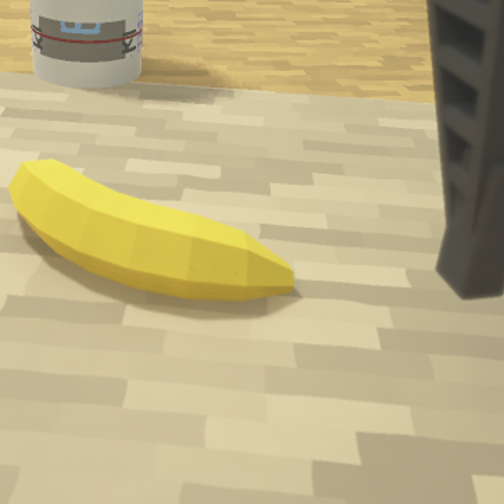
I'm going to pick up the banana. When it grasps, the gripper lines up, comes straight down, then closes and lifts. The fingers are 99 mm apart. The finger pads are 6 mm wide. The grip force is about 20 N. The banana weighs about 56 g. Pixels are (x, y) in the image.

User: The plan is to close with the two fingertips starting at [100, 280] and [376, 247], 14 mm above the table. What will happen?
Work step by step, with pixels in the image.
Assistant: Way in: clear.
The fingers overlap it by 10 mm from their tips.
They only catch its edge, so the first finger pushes it aside.
Answer: A finger catches its edge, and pushes it aside.
